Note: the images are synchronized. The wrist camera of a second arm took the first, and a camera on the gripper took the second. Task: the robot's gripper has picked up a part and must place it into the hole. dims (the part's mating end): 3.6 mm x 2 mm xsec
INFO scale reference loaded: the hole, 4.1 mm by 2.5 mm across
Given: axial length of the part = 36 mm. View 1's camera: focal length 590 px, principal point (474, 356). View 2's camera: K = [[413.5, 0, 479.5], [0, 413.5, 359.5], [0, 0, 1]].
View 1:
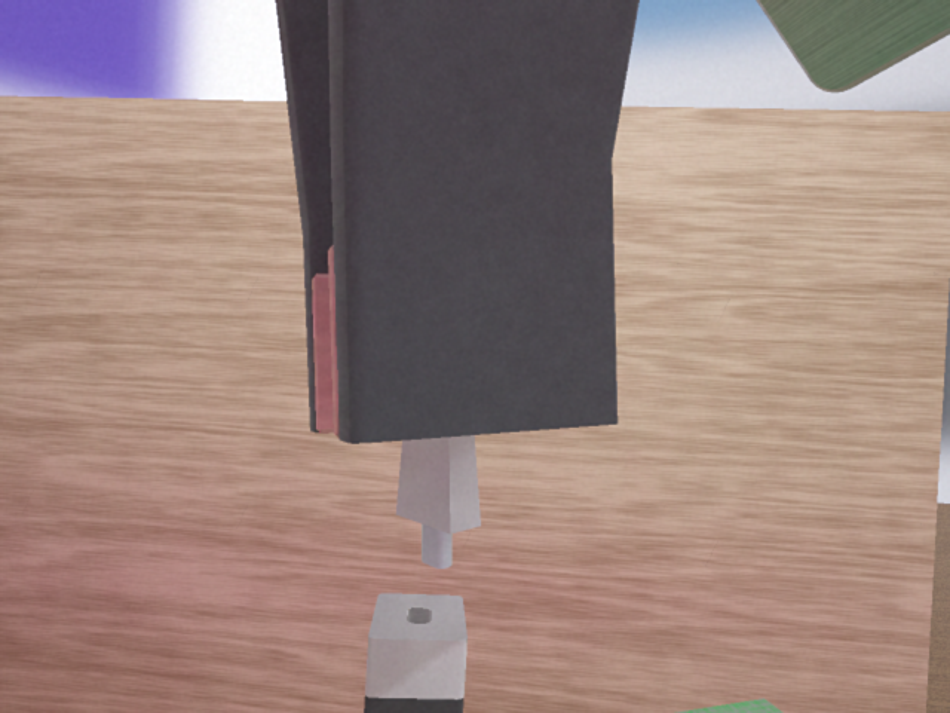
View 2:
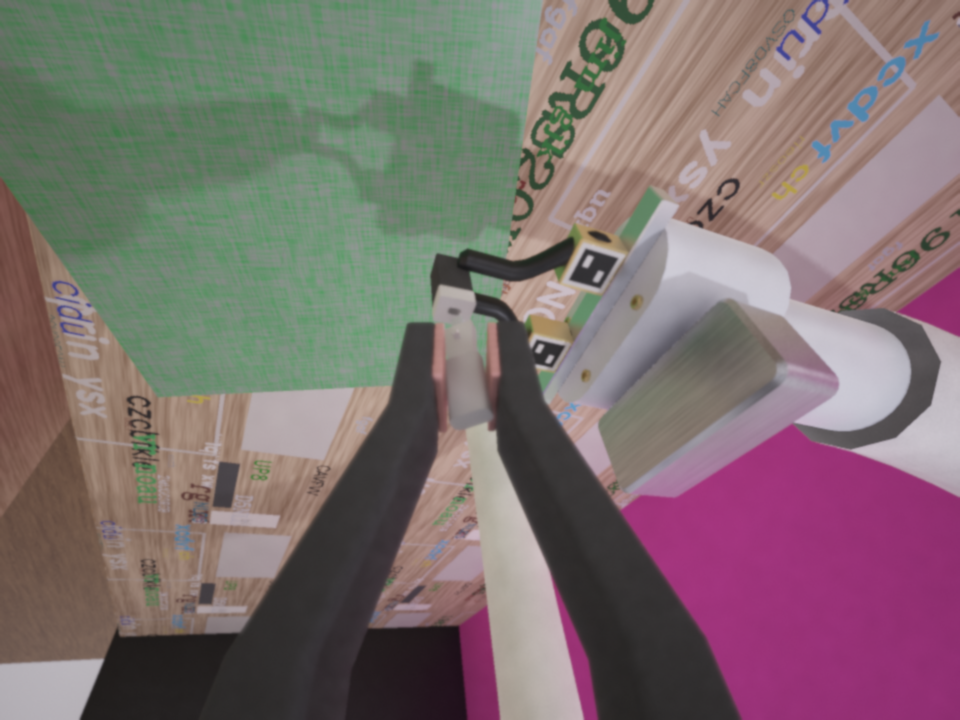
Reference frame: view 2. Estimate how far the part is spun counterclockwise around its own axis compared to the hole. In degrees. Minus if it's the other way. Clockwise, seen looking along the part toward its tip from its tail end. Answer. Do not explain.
39.3
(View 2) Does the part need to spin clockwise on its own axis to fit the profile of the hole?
yes
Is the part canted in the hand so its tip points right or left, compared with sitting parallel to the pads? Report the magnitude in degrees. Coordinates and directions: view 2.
5.6° left
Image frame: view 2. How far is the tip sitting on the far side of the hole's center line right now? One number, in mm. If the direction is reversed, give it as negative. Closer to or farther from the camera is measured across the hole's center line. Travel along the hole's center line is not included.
-1
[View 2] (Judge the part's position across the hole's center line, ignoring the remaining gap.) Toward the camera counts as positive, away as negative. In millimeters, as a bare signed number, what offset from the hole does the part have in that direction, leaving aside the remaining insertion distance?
1
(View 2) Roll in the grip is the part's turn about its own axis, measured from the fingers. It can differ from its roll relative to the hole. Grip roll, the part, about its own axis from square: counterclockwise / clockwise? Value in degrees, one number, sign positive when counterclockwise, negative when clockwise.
21.5
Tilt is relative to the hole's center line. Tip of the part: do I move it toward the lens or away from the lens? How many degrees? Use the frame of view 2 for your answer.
Away from the lens, 3.2°
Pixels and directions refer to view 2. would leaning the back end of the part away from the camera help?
no
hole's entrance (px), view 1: (419, 615)
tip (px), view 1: (436, 563)
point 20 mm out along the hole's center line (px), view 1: (430, 425)
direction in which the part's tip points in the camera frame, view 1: [-0.01, 1.00, 0.01]
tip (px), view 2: (457, 319)
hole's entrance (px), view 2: (454, 311)
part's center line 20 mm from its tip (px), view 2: (464, 370)
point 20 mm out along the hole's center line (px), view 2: (460, 356)
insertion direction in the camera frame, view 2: [-0.12, -0.69, 0.71]
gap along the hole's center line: 6 mm
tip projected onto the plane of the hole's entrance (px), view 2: (455, 307)
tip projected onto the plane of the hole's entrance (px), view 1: (433, 615)
